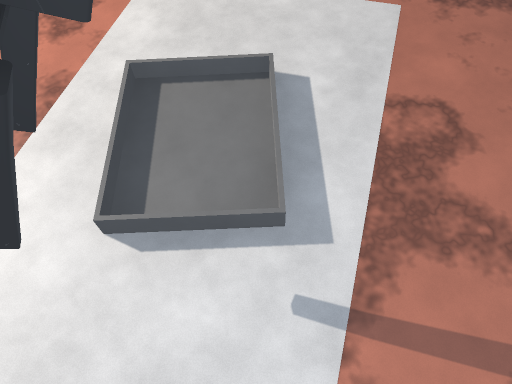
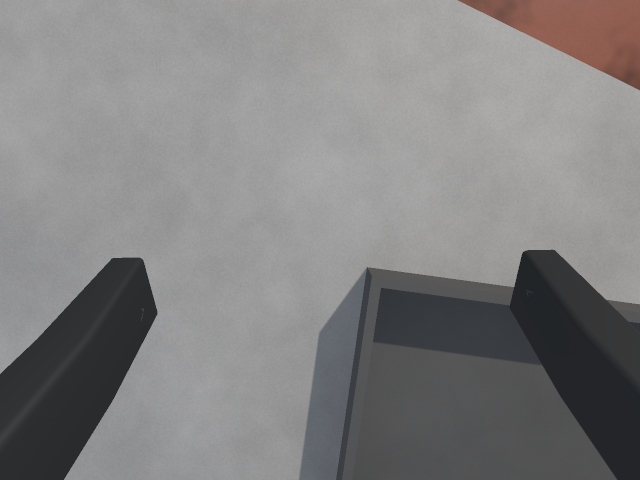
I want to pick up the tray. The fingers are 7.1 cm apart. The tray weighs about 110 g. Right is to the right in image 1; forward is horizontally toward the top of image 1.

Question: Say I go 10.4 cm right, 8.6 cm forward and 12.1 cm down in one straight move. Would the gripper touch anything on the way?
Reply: Yes
